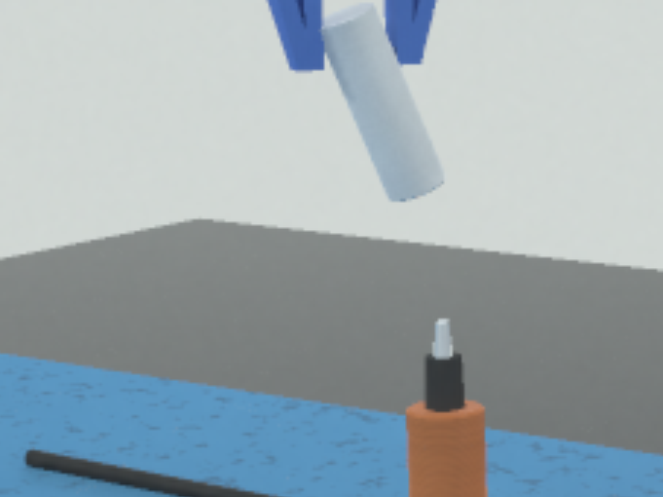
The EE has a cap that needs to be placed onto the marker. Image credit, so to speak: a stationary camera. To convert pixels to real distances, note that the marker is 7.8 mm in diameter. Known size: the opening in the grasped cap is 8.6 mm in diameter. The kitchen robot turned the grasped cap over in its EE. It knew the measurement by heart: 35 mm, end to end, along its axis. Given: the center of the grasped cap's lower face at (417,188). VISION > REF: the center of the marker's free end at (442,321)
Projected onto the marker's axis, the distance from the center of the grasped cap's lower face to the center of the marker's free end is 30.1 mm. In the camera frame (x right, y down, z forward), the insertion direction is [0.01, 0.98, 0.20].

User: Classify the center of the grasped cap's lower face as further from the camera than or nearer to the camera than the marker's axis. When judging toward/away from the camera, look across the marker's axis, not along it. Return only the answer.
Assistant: Nearer
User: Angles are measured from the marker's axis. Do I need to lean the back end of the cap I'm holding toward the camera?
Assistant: No.
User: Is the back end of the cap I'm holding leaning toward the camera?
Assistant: Yes.
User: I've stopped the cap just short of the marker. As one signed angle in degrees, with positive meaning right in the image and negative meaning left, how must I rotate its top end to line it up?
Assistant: 20.0°
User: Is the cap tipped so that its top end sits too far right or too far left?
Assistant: left
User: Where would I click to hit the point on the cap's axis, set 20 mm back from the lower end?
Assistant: (375,89)
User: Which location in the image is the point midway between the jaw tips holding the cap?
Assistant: (356,66)
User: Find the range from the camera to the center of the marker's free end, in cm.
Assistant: 52.9 cm
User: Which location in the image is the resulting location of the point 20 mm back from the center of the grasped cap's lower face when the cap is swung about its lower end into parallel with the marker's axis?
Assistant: (413,79)
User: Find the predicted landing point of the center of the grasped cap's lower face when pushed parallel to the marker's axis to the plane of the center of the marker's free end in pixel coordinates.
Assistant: (423,349)
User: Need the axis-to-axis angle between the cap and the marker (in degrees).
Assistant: 21.5°
